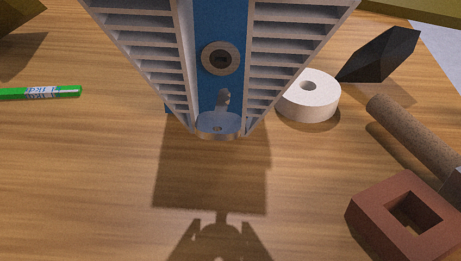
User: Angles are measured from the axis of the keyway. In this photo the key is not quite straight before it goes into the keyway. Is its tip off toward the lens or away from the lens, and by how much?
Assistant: Away from the lens, 13°
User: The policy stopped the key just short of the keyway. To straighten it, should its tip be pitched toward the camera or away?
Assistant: Its tip should be pitched toward the camera.
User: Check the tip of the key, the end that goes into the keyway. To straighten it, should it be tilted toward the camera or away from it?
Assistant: Toward the camera
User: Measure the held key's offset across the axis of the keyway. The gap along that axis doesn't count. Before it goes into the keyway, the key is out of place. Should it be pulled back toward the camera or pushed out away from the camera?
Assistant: Pulled back
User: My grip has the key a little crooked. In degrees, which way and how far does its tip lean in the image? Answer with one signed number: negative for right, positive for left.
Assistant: -2°
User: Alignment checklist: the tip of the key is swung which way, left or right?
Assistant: right
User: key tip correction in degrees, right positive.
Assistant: -2
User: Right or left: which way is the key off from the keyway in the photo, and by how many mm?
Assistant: Right, 5.0 mm
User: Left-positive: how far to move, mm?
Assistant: 5.0 mm
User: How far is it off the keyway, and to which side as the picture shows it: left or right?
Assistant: 5.0 mm to the right
